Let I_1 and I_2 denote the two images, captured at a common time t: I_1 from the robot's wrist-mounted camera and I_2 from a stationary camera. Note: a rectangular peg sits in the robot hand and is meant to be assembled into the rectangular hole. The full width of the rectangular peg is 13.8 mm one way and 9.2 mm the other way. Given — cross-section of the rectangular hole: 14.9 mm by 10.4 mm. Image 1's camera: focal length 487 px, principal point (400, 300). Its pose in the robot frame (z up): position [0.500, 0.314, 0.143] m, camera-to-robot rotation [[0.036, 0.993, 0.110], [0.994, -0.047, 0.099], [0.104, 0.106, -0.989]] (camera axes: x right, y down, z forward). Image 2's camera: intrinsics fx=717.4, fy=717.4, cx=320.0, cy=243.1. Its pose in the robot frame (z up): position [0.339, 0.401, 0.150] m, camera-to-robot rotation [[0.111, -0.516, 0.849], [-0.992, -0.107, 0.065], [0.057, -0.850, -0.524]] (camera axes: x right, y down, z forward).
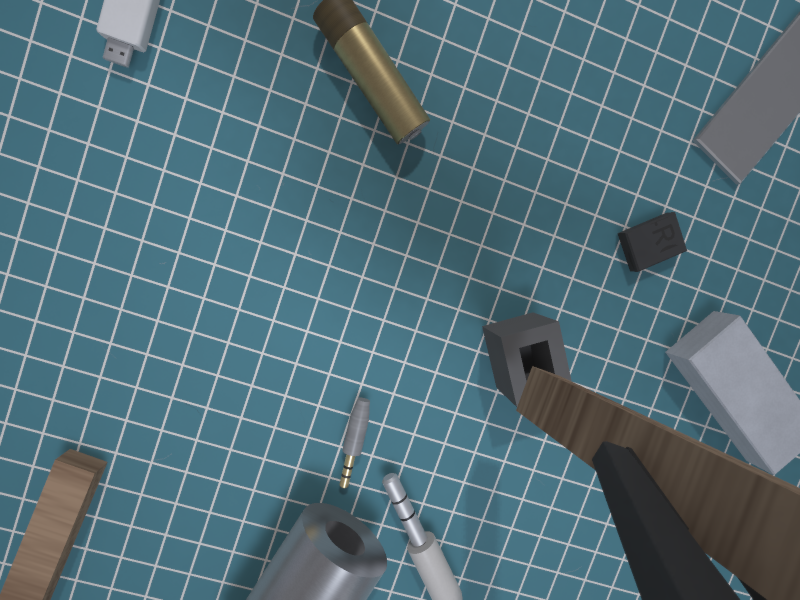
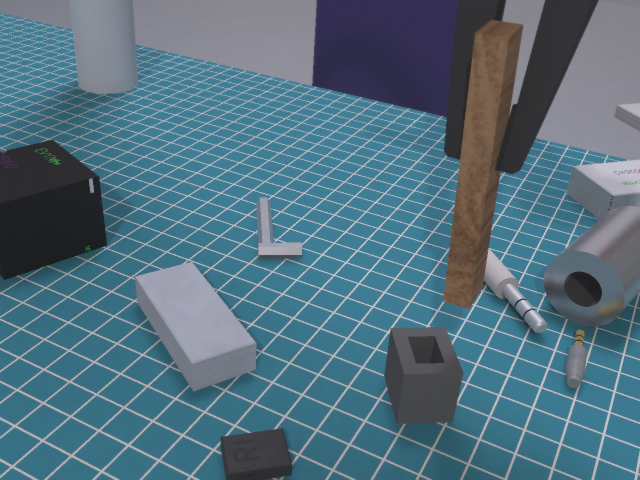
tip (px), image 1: (538, 393)
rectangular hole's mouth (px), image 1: (537, 364)
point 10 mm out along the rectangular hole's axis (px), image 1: (549, 371)
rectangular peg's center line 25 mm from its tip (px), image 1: (582, 419)
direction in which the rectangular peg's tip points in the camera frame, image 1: [-0.15, -0.07, 0.99]
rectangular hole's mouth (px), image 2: (425, 349)
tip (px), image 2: (463, 294)
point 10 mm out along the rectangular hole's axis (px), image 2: (429, 327)
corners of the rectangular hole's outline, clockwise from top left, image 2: (407, 336), (434, 336), (444, 363), (416, 363)
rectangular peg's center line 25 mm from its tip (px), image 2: (471, 233)
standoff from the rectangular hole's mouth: 24.1 mm
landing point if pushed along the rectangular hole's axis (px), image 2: (452, 348)
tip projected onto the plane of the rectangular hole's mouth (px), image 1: (510, 372)

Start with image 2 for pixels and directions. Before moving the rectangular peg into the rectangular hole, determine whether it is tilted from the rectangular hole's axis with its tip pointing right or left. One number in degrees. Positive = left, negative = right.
-3

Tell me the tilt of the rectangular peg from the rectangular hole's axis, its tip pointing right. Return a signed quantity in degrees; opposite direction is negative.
3

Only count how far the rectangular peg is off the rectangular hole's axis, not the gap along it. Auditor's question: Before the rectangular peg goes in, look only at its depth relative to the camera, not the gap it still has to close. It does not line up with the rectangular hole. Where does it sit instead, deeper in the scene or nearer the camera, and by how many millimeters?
Deeper in the scene, 3.4 mm

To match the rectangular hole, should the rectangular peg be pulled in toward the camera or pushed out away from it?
Pulled in

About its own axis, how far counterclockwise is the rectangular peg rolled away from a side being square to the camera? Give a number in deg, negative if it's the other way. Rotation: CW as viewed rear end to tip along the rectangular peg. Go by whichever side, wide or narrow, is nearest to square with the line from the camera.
-15

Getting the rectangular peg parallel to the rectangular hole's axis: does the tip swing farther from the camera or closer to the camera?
closer

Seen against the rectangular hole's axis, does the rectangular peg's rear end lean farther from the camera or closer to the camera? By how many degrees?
2 degrees closer

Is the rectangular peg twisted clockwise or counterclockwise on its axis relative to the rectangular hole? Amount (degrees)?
35 degrees clockwise

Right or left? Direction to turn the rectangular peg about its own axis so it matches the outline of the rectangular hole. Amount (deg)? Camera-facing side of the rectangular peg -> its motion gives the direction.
35 degrees right

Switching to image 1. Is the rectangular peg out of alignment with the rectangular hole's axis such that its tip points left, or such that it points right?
left

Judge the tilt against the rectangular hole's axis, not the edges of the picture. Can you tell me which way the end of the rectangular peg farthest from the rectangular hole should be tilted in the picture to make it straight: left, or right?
Left
